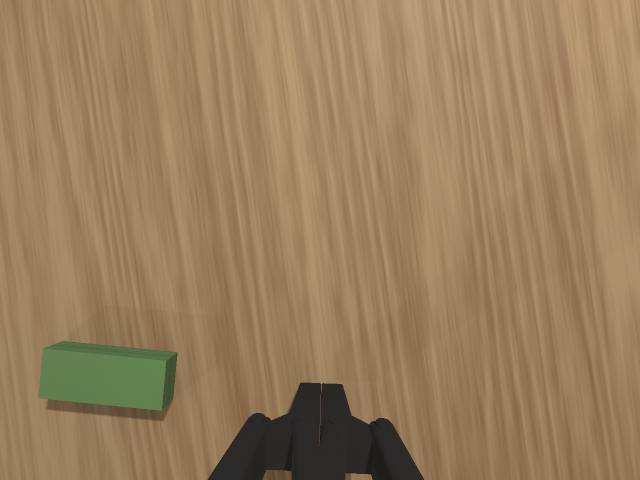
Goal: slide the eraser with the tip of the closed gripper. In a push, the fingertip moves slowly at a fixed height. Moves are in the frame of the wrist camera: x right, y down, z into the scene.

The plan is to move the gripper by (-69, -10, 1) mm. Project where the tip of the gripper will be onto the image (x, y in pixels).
(159, 372)

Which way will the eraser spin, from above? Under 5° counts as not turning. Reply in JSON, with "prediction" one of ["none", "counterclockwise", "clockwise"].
{"prediction": "none"}
